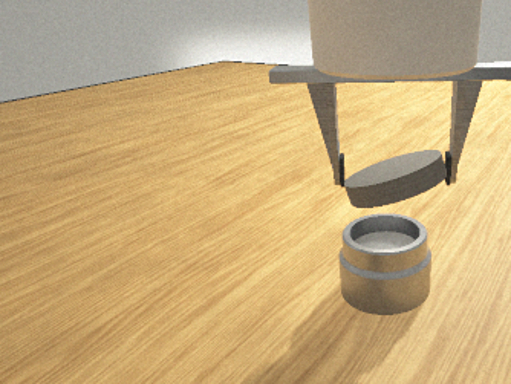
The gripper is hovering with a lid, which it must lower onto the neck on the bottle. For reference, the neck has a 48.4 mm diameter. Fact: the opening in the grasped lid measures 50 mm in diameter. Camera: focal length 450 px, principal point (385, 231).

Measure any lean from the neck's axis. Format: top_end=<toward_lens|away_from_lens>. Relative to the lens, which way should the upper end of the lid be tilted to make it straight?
top_end=toward_lens

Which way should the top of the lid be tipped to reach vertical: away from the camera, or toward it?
toward

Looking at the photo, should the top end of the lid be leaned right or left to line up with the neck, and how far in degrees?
Right, 17°

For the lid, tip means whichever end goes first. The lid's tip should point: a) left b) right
a

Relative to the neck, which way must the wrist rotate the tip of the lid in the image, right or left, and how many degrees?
Left, 17 degrees

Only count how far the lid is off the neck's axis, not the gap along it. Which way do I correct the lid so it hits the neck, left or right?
left

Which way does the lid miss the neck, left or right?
right

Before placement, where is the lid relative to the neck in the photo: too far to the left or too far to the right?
It's too far to the right.
